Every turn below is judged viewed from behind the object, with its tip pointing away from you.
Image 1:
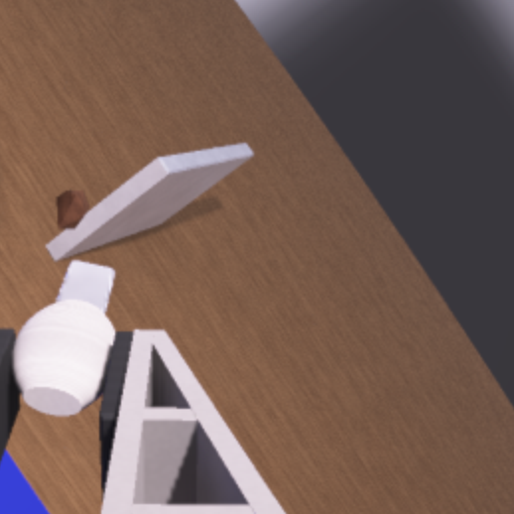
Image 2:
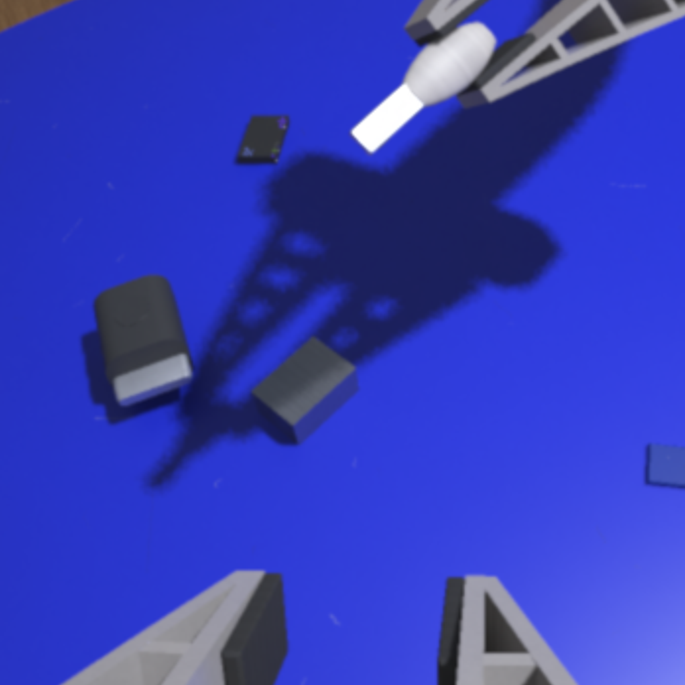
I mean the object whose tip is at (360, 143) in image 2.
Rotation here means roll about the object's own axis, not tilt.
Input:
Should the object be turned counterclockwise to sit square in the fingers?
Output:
yes

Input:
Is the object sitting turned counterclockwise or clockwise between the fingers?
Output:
clockwise

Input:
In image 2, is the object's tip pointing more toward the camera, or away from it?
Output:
toward
